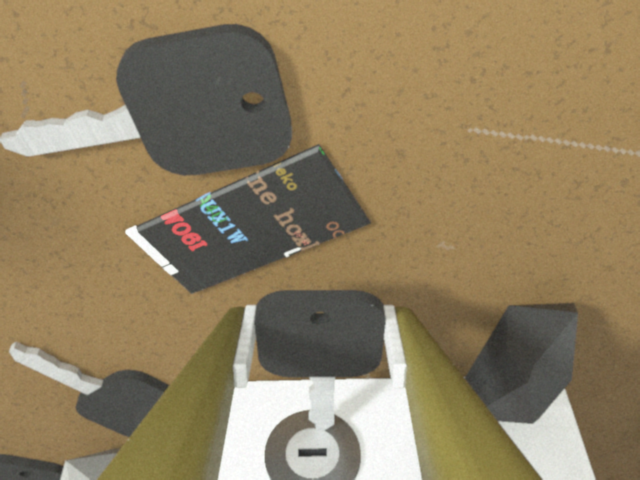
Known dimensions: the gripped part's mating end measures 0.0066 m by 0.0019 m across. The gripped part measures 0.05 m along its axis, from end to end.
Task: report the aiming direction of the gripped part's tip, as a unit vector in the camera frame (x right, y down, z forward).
[0.00, 0.71, 0.71]

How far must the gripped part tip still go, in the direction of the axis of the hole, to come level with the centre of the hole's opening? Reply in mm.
0.2 mm

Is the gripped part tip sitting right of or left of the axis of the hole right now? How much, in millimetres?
Right, 1.9 mm

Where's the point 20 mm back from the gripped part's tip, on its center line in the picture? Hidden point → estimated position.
(320, 382)

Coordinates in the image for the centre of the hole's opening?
(312, 452)

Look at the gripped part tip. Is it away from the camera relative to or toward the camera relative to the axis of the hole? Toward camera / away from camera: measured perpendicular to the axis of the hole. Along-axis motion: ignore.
Away

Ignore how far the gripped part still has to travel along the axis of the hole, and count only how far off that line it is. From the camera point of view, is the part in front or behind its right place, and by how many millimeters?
Behind, 6.6 mm

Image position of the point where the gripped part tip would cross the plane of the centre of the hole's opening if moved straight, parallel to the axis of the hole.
(320, 427)

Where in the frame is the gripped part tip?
(320, 427)
